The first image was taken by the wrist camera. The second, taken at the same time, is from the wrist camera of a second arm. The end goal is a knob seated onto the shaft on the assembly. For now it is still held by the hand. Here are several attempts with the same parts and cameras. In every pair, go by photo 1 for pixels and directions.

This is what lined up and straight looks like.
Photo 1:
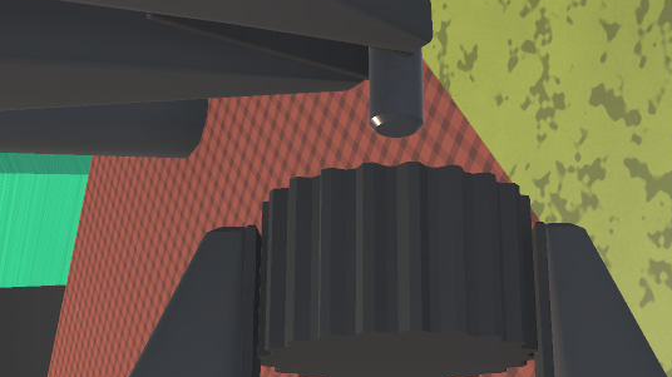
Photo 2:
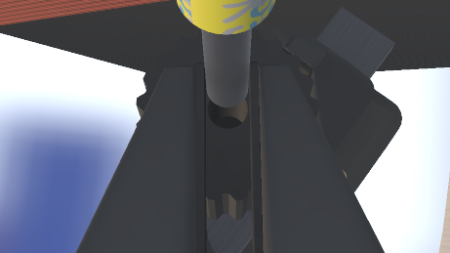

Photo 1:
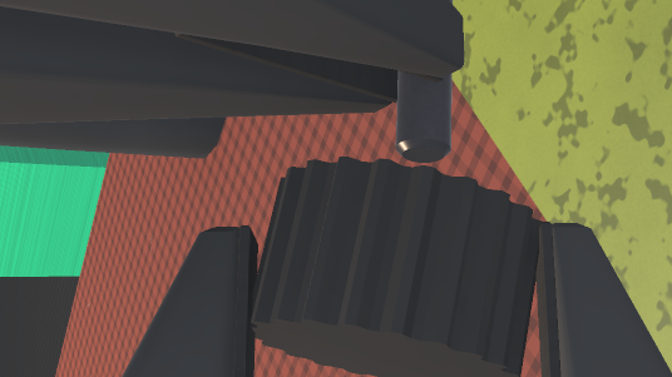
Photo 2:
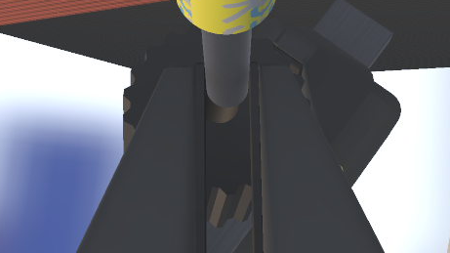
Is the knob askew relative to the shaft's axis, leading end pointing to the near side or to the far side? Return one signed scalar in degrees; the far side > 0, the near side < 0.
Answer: -1

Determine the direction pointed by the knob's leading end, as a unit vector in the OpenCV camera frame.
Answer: [0.18, -0.94, 0.31]

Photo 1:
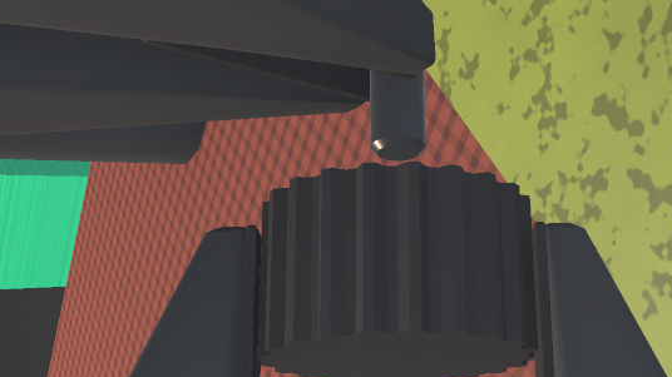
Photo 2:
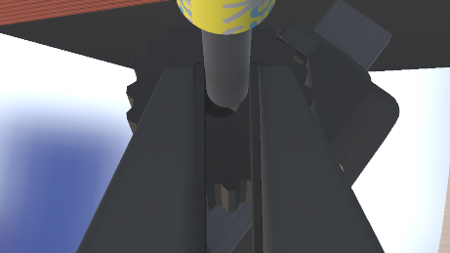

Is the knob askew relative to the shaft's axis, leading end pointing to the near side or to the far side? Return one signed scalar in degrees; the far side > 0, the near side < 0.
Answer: 0

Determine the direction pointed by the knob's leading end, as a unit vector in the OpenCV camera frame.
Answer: [-0.03, -0.95, 0.31]
